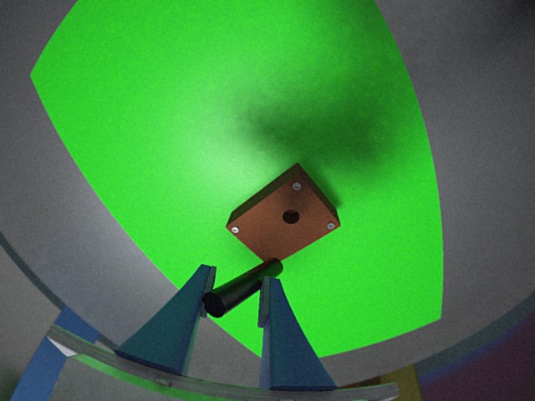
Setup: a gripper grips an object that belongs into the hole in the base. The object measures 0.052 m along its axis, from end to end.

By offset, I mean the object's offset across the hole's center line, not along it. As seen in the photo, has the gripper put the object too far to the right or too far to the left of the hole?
It has put it too far to the left.
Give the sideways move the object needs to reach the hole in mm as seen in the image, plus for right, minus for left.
+8 mm
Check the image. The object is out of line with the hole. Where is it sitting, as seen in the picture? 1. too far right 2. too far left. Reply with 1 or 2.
2
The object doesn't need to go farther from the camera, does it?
No, it doesn't.
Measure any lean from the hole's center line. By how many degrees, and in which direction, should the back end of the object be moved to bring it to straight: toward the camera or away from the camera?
26°, away from the camera
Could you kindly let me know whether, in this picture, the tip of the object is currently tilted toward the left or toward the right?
The tip is tilted toward the right.
